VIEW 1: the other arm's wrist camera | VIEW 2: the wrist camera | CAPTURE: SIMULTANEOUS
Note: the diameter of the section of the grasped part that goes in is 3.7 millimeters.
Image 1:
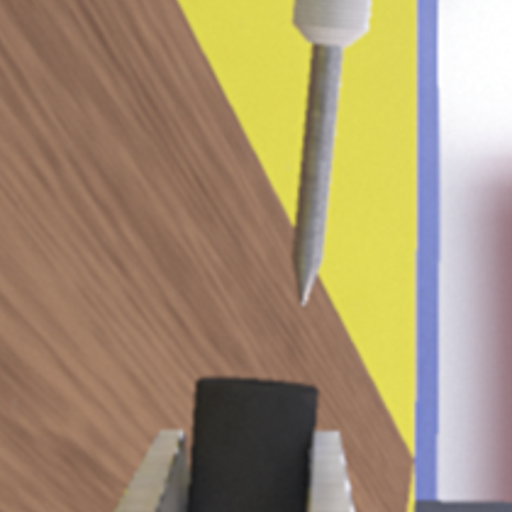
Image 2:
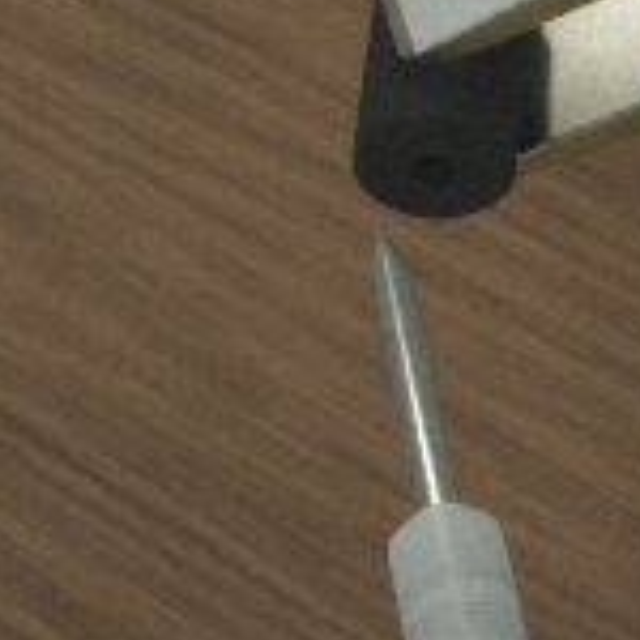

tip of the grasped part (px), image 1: (302, 303)
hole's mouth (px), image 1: (257, 382)
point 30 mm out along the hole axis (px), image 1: (276, 132)
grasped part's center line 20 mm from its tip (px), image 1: (318, 139)
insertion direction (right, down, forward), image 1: [-0.08, 1.00, -0.02]
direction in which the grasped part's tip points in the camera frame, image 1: [-0.10, 0.97, 0.23]
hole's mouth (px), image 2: (433, 170)
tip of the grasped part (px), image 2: (380, 230)
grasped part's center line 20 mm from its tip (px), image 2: (416, 409)
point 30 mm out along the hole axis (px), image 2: (405, 456)
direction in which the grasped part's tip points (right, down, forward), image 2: [-0.26, -0.80, 0.54]
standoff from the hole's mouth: 10 mm
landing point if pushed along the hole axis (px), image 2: (391, 143)
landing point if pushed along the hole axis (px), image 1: (296, 384)

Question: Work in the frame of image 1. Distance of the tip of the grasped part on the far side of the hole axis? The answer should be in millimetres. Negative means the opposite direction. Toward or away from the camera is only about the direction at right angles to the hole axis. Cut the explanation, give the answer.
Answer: 2

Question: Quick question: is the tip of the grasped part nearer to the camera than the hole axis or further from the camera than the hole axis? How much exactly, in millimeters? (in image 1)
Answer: 2 mm further

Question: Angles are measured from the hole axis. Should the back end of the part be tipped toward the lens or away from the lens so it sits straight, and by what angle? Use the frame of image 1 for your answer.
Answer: Away from the lens, 15°

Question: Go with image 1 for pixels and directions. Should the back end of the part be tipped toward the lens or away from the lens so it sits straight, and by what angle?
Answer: Away from the lens, 15°

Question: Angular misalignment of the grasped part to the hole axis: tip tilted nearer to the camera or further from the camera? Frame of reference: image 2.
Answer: further

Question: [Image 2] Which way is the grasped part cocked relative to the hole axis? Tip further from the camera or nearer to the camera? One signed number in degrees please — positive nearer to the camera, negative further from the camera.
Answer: -8
